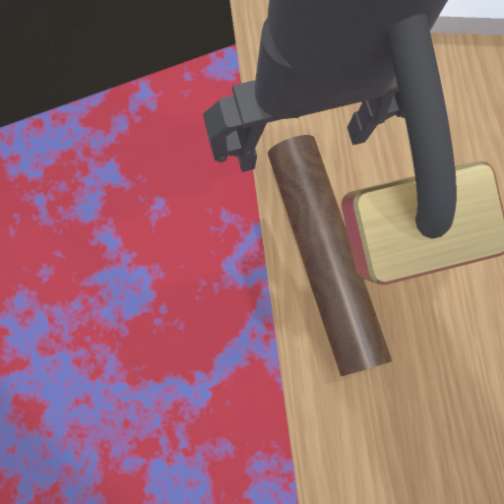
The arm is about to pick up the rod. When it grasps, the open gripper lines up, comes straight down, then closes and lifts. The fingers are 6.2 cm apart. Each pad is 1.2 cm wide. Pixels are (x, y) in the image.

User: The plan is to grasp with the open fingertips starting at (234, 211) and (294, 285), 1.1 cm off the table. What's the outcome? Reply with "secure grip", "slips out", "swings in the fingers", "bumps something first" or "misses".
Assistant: misses
